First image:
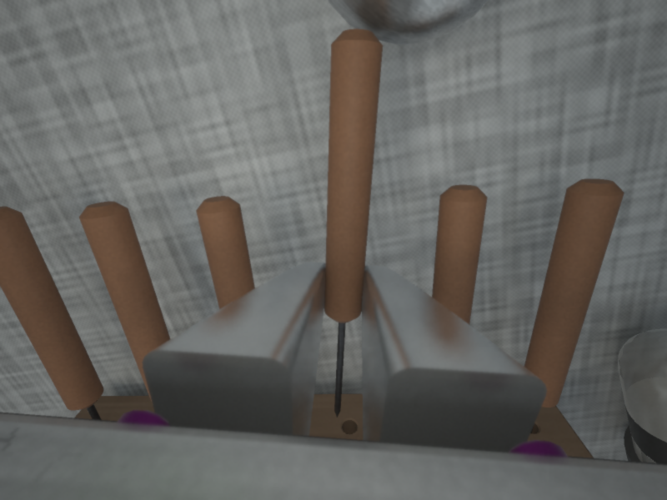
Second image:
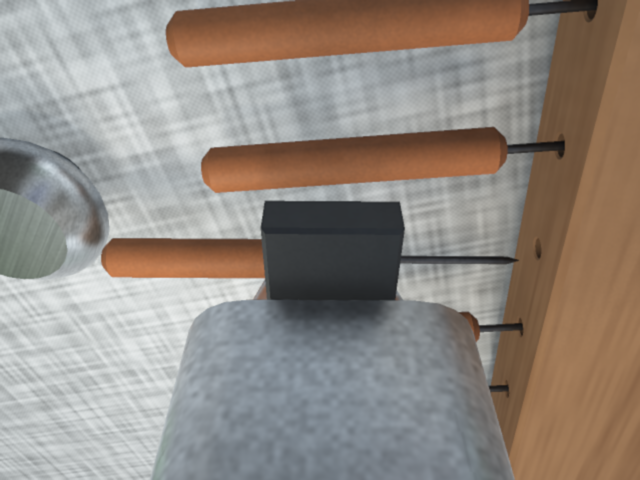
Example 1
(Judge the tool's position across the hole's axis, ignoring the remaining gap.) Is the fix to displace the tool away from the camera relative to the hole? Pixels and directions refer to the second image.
No

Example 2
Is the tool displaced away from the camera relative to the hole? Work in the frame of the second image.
Yes

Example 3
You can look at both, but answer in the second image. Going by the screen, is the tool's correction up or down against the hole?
The correction is up on the screen.

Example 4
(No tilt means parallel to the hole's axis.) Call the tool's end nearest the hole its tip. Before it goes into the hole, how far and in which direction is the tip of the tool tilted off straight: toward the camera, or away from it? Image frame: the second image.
3° away from the camera

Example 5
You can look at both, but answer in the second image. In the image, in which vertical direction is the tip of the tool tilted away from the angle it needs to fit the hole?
Down
